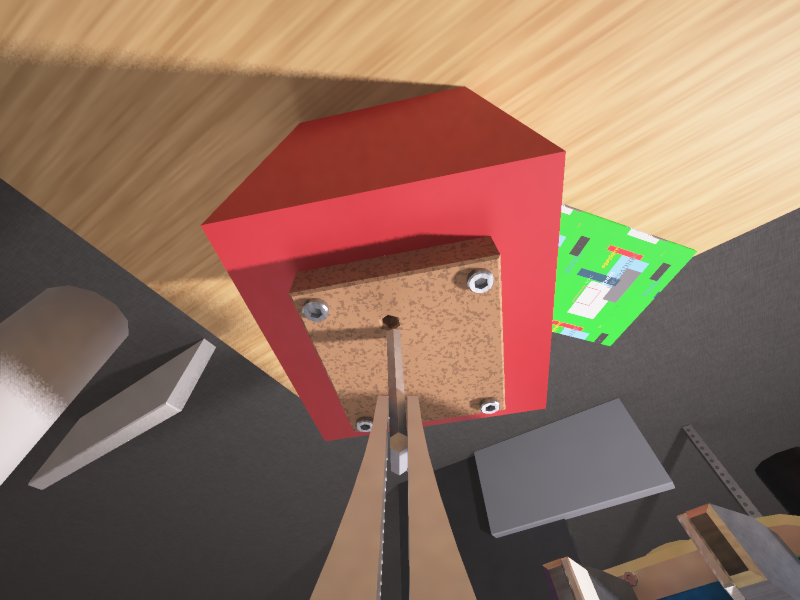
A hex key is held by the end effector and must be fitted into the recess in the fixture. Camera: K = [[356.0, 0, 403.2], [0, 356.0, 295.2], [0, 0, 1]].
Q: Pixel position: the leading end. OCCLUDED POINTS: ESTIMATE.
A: (393,333)
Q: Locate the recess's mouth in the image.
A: (389,323)
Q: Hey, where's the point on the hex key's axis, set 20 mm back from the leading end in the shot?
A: (396,400)
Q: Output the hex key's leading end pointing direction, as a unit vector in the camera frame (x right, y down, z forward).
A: [-0.06, -0.70, 0.71]
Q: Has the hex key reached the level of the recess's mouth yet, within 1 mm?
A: yes
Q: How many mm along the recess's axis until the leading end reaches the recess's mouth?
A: 0 mm
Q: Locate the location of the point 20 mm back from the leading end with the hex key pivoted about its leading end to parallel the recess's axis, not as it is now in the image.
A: (394,392)
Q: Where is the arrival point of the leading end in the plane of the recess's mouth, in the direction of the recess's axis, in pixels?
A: (393,332)
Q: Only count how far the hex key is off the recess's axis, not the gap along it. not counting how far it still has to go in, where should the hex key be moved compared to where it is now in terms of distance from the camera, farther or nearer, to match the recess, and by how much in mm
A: nearer, 3 mm
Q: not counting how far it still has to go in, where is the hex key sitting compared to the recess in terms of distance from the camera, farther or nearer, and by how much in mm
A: farther, 3 mm
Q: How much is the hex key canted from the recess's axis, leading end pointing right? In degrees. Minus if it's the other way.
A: -1
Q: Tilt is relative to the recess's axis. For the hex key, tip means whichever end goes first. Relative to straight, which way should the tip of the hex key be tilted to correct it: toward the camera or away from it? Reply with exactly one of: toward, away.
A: away
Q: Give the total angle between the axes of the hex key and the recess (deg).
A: 9
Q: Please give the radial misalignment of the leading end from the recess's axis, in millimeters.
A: 3
